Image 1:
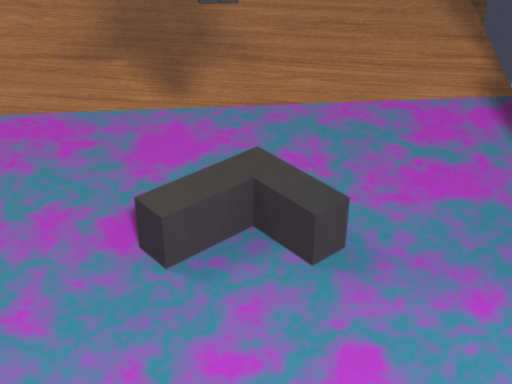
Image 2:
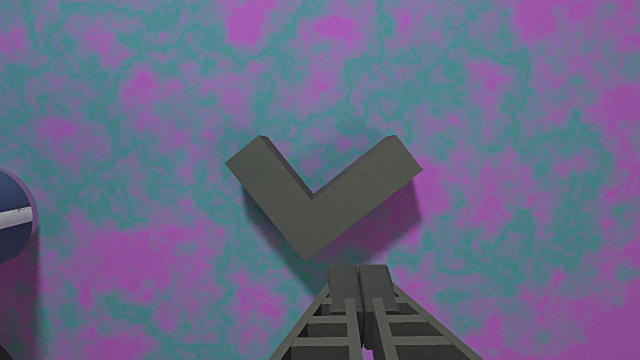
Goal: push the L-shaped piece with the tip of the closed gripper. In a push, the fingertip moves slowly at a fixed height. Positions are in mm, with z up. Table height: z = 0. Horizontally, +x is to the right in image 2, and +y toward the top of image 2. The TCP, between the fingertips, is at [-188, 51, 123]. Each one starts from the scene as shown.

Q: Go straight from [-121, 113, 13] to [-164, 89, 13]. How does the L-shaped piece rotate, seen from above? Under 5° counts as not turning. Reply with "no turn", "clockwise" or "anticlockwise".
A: no turn

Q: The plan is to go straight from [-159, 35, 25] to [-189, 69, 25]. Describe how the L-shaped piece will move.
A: It slides, and turns counterclockwise by about 10° (seen from above).

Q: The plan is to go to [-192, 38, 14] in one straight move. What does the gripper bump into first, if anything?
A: The L-shaped piece

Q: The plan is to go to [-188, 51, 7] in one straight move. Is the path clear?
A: No.
